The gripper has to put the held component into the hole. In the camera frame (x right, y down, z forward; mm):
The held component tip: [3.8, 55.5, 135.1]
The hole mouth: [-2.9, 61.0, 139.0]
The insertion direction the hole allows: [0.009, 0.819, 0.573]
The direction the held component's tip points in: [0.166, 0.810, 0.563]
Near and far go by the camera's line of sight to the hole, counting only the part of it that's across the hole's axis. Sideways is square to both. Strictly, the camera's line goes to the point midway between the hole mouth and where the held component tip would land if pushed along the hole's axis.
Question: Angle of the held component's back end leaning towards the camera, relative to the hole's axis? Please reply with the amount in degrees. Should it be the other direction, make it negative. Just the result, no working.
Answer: -0.2
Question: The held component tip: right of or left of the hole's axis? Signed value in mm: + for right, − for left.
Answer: 6.8
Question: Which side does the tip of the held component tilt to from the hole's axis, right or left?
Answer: right
